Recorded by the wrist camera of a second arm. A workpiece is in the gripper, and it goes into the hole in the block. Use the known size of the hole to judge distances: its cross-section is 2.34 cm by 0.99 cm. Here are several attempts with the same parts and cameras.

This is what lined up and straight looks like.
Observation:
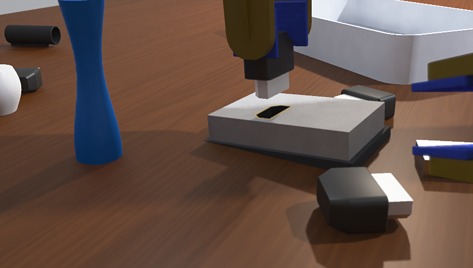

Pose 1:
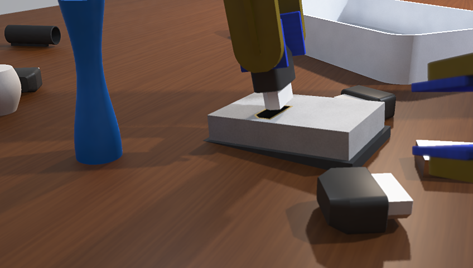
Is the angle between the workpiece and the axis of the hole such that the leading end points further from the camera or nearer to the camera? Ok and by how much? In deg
2° nearer
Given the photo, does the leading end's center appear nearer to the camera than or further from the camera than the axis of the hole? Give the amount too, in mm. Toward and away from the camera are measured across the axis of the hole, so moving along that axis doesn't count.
2 mm further
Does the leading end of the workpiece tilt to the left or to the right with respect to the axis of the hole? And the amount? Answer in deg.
6° right
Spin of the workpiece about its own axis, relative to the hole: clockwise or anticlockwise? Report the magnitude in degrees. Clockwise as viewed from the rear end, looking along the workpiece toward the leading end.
11° anticlockwise
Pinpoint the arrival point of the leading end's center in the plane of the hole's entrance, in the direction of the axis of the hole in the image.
(278, 109)
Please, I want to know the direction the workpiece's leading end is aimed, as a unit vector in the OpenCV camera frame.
[0.18, 0.95, 0.27]
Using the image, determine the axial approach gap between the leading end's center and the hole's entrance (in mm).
3

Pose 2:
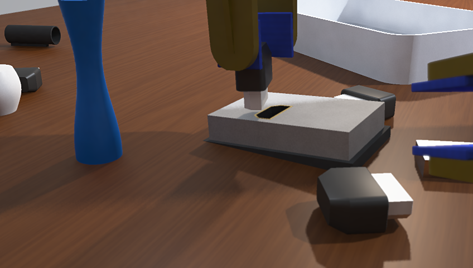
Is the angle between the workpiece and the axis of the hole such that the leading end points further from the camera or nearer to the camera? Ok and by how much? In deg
1° nearer
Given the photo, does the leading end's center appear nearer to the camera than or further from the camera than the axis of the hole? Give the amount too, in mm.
3 mm nearer
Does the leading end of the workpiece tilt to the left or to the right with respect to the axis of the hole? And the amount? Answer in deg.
1° left
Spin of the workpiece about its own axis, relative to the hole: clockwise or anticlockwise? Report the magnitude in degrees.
21° anticlockwise
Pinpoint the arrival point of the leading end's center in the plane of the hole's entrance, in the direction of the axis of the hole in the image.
(256, 114)
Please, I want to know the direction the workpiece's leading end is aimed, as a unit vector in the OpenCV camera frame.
[0.06, 0.95, 0.30]
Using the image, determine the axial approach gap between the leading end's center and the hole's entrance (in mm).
5

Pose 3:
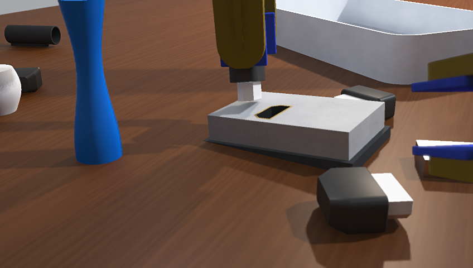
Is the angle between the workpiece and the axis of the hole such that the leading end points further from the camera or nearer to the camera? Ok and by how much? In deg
13° nearer
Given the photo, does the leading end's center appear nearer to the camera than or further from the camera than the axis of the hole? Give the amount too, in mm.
12 mm further
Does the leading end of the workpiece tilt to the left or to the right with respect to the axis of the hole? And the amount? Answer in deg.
0°
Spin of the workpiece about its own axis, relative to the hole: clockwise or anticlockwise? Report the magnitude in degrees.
20° anticlockwise
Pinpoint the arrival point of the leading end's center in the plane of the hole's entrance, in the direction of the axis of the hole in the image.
(250, 106)
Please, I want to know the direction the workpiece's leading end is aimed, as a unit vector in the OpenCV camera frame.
[0.06, 0.99, 0.10]
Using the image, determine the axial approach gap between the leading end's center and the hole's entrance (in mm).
4

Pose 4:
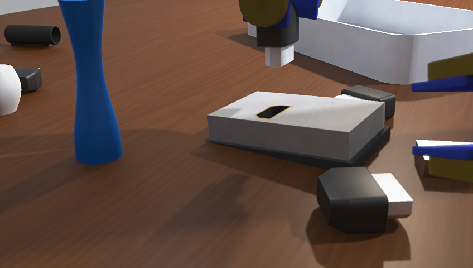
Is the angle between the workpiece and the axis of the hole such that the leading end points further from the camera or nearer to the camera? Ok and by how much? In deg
2° nearer
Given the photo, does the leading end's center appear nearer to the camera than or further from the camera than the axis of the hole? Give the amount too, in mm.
4 mm further
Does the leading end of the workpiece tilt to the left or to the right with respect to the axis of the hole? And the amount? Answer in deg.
2° left
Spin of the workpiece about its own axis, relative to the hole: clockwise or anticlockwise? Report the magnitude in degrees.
11° anticlockwise
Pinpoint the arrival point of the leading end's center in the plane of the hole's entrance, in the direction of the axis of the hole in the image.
(280, 109)
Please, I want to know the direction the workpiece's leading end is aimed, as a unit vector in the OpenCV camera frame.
[0.04, 0.96, 0.28]
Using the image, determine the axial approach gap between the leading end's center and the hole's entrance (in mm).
24

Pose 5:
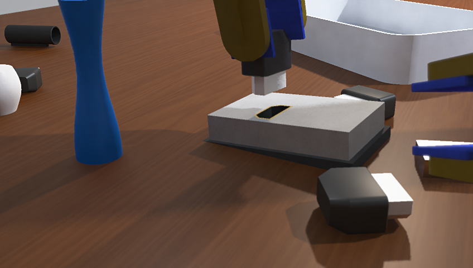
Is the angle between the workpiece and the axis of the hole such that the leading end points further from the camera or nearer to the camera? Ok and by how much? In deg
2° nearer
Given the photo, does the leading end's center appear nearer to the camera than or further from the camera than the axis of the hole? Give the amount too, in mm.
1 mm further
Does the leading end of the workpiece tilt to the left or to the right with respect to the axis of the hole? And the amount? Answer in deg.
1° left
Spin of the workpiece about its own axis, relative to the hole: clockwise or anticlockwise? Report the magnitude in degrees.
0°
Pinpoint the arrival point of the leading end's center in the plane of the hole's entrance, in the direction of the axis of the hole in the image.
(268, 111)
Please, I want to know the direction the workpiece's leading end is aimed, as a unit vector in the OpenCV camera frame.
[0.04, 0.96, 0.28]
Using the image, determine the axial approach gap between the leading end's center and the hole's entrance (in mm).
11

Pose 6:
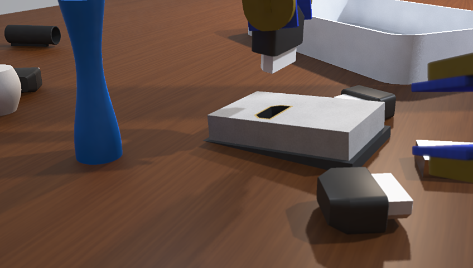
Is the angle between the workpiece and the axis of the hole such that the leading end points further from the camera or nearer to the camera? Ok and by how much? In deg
9° further
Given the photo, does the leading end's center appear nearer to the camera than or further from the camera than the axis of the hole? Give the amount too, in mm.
6 mm further
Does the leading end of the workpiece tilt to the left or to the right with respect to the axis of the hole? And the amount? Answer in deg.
5° left
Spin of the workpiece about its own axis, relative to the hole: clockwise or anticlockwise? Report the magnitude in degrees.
4° clockwise
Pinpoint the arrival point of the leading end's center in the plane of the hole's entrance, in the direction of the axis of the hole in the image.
(278, 107)
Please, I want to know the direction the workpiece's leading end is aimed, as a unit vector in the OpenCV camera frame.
[-0.01, 0.88, 0.47]
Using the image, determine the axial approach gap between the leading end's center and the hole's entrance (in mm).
23

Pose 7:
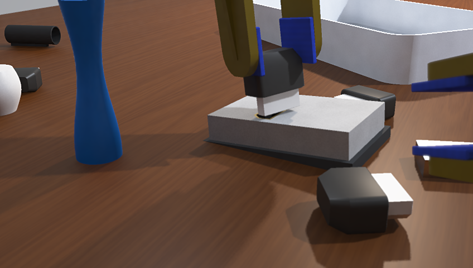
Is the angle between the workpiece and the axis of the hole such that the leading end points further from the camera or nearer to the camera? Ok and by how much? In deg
2° nearer
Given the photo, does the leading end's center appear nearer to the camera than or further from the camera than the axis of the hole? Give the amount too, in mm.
4 mm nearer
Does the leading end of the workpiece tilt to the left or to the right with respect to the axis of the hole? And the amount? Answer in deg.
3° right
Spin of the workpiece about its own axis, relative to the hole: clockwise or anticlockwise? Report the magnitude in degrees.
23° clockwise
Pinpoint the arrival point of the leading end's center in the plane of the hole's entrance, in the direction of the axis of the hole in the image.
(277, 113)
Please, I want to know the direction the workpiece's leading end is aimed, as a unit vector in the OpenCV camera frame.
[0.12, 0.95, 0.27]
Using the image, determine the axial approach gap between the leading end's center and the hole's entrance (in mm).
2
